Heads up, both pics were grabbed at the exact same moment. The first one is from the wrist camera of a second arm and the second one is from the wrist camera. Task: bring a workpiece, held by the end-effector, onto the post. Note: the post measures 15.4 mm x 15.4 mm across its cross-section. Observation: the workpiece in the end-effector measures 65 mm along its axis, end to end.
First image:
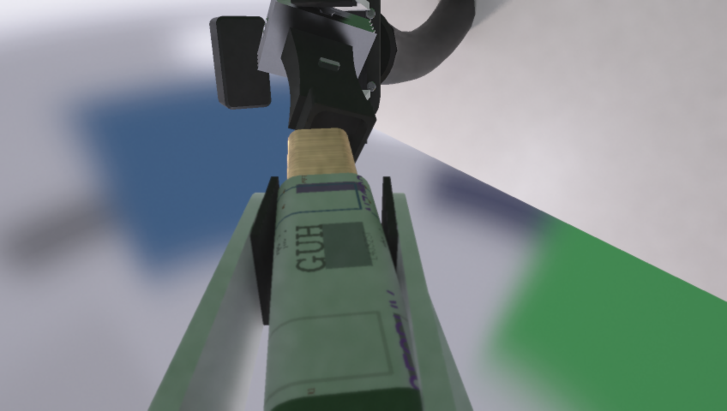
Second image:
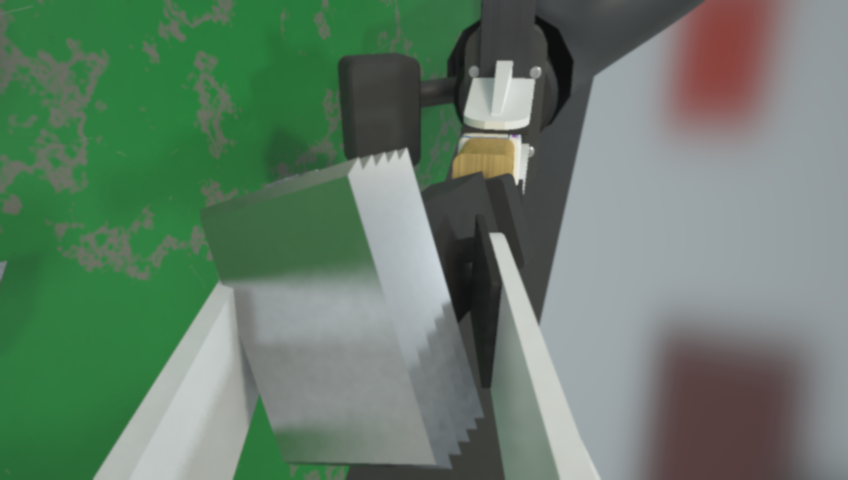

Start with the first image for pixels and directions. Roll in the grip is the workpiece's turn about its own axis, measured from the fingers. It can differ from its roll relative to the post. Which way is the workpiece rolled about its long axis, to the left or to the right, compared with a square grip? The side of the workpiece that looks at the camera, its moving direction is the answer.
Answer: Right
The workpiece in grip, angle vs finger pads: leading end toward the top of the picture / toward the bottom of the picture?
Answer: Down
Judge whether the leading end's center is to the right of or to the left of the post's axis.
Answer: Right
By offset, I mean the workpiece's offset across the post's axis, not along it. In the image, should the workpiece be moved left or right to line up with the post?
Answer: Left
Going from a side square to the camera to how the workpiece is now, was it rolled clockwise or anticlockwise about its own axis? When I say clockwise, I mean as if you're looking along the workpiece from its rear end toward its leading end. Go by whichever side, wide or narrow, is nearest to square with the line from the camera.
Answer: Anticlockwise
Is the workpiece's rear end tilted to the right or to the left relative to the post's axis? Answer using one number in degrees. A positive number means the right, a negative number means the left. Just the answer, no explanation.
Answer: -1
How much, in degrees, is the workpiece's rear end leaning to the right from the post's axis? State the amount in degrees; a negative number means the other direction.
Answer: -1
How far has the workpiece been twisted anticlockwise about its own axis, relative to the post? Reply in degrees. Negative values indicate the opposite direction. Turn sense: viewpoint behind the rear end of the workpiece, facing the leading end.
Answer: 20
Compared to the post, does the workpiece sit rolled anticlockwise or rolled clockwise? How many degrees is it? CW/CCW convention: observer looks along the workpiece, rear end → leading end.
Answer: 20° anticlockwise
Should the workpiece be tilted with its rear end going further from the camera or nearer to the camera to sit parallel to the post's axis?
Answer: Further
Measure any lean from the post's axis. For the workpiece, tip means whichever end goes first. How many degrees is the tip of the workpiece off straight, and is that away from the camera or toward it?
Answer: 16°, away from the camera
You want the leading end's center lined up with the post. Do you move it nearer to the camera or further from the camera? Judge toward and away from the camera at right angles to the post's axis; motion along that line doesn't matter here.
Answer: Nearer
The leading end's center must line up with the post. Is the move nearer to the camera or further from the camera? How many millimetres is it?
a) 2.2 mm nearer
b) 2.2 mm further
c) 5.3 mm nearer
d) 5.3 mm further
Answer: a
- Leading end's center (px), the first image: [335, 137]
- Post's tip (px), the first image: [319, 156]
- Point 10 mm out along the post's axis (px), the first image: [317, 141]
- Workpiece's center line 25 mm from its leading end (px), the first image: [325, 91]
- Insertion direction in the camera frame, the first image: [0.12, 0.51, -0.85]
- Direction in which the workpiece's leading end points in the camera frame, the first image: [0.17, 0.72, -0.67]
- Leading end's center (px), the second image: [483, 223]
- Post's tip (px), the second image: [482, 184]
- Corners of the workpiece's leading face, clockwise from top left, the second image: [434, 192], [513, 171], [535, 257], [456, 271]
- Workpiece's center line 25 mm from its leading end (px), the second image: [440, 252]
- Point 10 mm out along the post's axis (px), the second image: [479, 193]
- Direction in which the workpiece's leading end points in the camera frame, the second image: [0.44, -0.25, 0.86]
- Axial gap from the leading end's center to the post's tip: 16.6 mm
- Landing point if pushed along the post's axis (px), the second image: [487, 205]
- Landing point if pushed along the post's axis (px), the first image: [339, 161]
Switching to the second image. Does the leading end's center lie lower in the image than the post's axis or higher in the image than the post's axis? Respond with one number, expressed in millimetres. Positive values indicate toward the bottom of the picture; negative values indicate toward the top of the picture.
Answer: 5.5
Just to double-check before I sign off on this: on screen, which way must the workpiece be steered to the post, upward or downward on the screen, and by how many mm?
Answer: Upward, 5.5 mm
